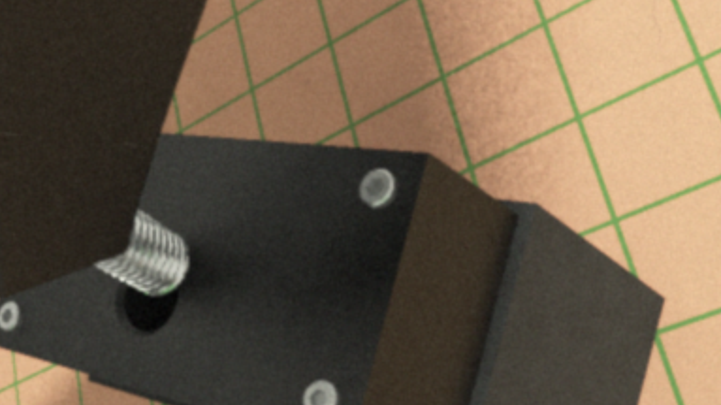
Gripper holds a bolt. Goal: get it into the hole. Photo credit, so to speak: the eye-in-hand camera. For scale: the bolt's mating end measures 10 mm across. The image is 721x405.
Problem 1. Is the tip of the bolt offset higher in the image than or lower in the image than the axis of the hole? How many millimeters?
5.1 mm higher
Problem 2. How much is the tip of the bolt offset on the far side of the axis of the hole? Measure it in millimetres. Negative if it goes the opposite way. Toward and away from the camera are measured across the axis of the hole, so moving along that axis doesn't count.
-2.5
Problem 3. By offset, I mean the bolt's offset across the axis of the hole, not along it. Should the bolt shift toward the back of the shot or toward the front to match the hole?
Toward the back
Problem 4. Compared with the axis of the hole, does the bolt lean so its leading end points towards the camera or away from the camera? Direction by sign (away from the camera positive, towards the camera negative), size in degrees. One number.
2
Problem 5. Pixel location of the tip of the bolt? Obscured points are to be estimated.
[163, 264]
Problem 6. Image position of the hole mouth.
[146, 295]
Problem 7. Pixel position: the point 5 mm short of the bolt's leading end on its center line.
[143, 253]
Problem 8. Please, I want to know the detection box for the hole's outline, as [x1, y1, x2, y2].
[119, 260, 174, 330]
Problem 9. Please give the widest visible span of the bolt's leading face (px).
65
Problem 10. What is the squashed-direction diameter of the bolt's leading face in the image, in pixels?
48
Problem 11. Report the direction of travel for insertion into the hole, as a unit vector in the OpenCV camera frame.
[0.65, 0.22, 0.73]
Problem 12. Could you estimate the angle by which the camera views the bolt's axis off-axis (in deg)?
41
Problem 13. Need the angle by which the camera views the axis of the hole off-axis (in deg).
43
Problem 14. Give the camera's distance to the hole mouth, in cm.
16.6 cm
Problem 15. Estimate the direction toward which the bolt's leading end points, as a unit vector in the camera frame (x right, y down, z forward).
[0.59, 0.30, 0.75]
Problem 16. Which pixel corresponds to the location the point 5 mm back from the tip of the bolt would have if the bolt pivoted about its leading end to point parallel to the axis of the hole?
[141, 256]
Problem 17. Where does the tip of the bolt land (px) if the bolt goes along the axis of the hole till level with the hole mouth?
[169, 267]
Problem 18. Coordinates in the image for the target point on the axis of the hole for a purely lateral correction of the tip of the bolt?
[140, 292]
